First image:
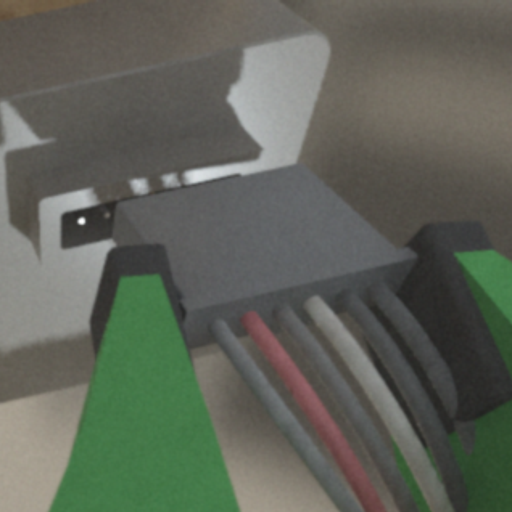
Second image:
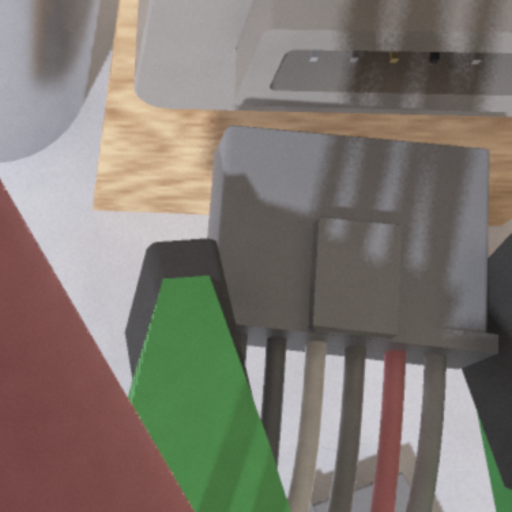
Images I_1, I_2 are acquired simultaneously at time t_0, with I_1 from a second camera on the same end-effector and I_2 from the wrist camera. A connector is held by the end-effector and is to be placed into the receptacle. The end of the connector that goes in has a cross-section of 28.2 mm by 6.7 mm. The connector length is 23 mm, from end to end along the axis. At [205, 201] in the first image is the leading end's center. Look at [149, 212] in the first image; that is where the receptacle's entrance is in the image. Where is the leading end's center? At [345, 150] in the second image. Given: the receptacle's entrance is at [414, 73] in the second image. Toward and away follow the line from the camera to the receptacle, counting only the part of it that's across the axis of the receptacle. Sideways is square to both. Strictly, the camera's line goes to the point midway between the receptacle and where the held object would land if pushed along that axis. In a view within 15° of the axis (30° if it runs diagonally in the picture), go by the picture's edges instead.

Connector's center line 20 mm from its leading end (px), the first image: [281, 289]
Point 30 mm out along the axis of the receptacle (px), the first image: [238, 348]
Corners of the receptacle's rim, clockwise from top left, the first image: [59, 212], [243, 171], [233, 211], [60, 250]
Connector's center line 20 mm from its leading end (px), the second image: [337, 318]
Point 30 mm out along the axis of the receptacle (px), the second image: [419, 340]
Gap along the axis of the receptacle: 6.4 mm
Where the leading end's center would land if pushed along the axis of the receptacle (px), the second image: [345, 99]
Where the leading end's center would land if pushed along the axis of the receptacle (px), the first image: [186, 176]

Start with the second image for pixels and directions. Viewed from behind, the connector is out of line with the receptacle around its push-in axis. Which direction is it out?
Clockwise

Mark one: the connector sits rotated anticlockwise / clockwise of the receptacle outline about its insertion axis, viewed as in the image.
clockwise

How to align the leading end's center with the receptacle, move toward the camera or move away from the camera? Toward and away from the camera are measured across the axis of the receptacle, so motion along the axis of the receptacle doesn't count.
Toward

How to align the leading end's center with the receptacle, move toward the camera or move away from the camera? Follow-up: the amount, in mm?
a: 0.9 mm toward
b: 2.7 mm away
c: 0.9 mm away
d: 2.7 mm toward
d

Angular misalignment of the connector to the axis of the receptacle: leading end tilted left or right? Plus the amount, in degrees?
Right, 2°

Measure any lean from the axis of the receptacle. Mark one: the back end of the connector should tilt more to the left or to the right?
right

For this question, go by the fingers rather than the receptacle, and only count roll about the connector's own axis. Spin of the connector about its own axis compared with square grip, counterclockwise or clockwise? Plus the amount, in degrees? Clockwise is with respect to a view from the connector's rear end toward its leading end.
Counterclockwise, 1°

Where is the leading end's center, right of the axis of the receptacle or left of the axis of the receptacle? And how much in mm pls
Left, 6.8 mm

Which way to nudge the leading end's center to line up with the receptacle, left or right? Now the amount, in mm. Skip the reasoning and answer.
Right, 6.8 mm

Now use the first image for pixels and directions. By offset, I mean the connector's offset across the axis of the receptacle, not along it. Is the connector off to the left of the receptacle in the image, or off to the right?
It's off to the right.

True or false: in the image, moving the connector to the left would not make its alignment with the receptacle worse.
True

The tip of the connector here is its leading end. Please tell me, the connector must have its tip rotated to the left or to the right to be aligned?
To the right.

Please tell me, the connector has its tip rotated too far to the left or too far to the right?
Too far to the left.
